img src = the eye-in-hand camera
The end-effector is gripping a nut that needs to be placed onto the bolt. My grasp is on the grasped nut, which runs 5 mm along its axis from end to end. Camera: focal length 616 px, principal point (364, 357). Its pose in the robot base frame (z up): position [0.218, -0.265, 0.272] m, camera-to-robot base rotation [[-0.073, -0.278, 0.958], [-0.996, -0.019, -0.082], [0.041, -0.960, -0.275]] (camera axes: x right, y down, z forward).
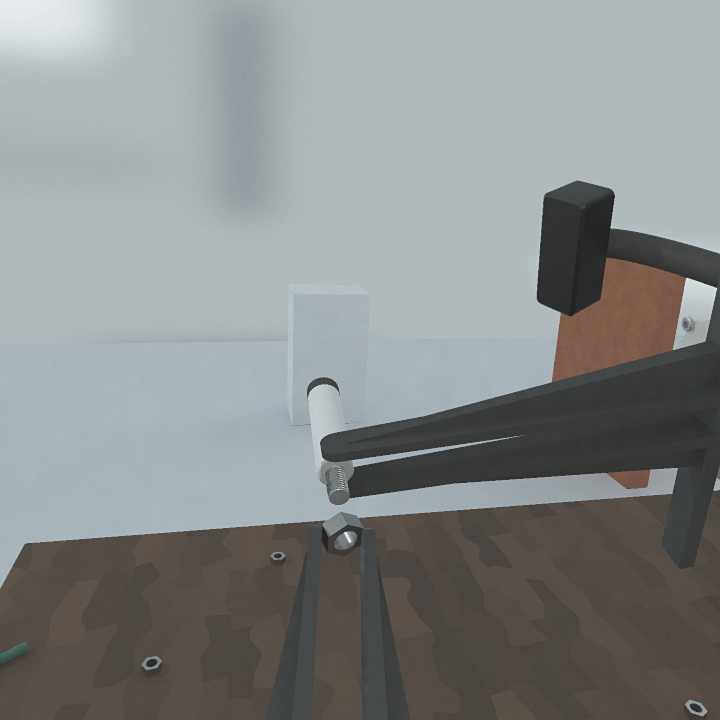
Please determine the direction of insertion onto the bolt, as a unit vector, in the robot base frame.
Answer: [0.97, 0.08, 0.22]
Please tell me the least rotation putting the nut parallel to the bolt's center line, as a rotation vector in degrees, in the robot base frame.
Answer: [3, 1, -15]
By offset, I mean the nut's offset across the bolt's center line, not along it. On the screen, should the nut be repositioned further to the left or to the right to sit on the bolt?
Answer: It should be repositioned further to the right.
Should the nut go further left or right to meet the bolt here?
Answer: right
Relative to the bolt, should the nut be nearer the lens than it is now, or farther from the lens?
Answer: Nearer
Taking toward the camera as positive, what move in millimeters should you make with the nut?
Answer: 1.6 mm
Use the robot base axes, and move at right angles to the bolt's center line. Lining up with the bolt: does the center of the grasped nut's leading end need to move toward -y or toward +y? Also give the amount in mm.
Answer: 1.1 mm -y
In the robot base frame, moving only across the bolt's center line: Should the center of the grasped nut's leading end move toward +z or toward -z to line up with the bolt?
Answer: +z
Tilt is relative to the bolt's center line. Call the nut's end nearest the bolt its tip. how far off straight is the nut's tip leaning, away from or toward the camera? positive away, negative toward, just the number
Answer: -3.5°
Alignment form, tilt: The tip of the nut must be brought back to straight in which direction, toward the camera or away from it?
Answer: The tip must be brought back 3.5° away from the camera.
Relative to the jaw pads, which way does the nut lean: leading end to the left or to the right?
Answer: left
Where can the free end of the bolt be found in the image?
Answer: (339, 497)
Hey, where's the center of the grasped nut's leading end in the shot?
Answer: (338, 526)
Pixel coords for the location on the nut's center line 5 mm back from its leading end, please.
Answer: (345, 540)
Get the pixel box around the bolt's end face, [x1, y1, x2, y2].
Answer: [328, 489, 349, 505]
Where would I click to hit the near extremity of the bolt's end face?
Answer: (338, 489)
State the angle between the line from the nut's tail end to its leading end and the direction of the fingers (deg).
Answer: 22.4
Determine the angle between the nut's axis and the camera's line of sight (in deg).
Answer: 49.7
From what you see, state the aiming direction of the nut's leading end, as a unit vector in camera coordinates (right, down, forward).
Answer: [-0.40, -0.48, 0.79]
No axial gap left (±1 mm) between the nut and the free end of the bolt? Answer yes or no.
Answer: no
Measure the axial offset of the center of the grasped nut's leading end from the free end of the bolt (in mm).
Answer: 9.2
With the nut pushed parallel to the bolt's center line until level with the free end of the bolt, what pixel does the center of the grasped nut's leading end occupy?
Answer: (335, 502)
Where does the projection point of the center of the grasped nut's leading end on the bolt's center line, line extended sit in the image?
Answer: (342, 521)
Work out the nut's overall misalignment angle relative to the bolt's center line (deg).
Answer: 15.5
